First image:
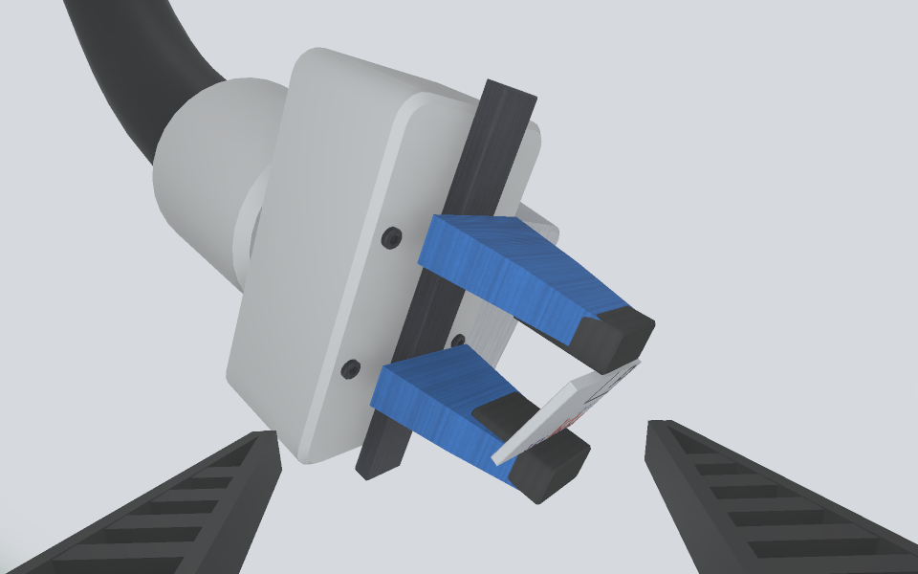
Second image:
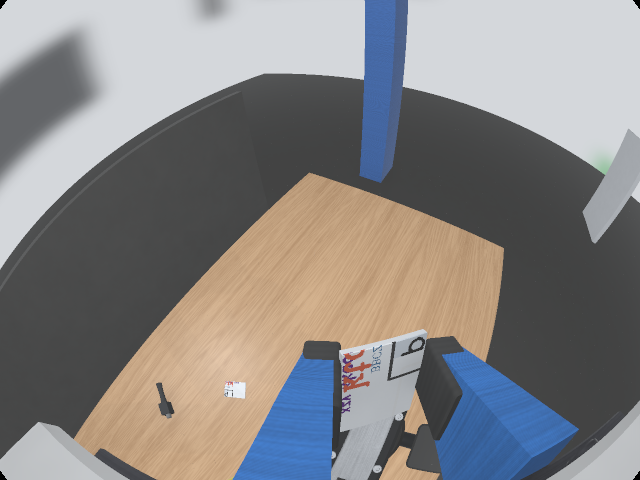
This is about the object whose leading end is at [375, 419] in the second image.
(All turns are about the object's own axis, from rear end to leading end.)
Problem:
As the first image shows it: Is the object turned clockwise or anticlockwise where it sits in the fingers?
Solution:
Clockwise
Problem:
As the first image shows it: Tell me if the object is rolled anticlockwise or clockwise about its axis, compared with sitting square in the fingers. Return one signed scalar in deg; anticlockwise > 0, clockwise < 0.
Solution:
-18
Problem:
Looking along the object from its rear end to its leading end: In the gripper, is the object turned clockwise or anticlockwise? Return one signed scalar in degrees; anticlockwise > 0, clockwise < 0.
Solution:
18
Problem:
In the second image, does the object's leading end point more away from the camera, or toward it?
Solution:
Away
